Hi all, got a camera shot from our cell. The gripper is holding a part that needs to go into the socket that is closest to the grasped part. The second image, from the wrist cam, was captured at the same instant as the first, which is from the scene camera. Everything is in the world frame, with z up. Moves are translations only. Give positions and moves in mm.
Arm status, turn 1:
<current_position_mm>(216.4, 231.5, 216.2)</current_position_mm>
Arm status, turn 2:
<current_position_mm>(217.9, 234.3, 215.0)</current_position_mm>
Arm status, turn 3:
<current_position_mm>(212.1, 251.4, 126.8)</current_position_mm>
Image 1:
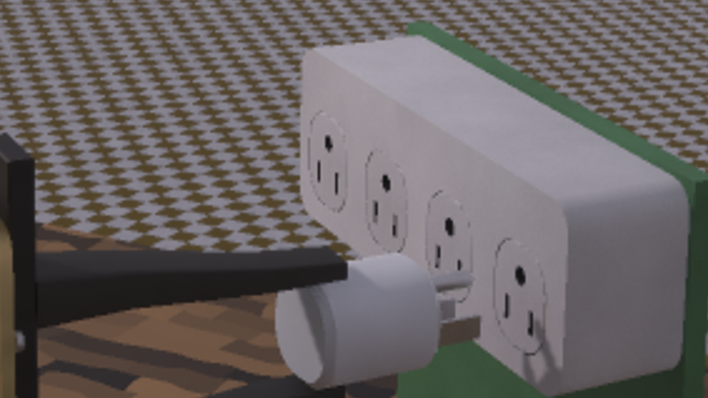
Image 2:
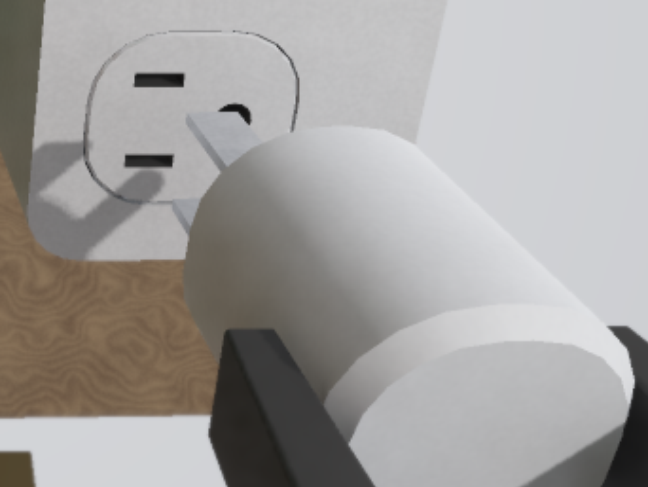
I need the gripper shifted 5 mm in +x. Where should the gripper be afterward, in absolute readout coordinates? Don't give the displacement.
(217.1, 251.4, 126.8)
